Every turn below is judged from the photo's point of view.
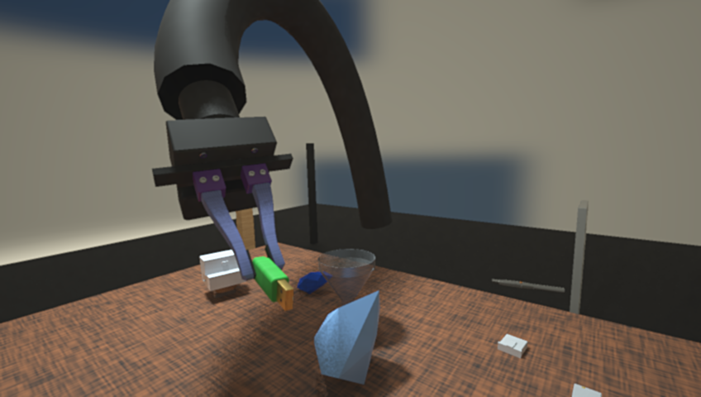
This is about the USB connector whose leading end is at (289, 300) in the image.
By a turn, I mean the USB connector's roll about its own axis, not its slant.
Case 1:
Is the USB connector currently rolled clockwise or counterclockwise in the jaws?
clockwise
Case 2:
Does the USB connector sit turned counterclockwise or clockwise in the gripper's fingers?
clockwise
